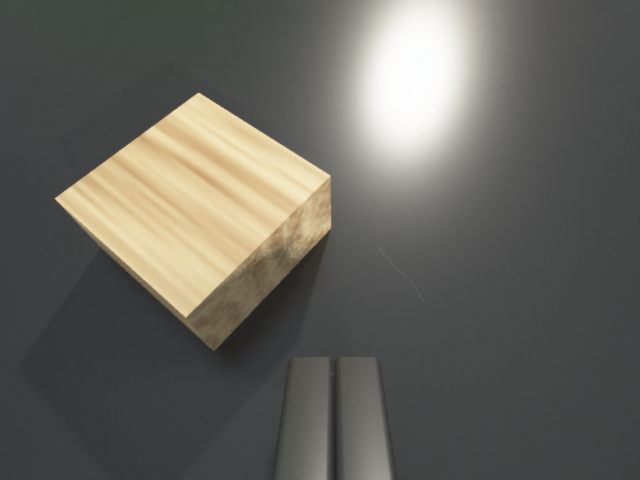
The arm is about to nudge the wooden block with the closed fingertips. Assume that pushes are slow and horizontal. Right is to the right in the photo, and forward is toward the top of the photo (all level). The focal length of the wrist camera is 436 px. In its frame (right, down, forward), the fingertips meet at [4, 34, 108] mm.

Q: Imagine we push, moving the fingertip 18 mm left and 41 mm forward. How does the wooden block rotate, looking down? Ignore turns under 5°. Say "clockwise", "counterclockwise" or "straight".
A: counterclockwise
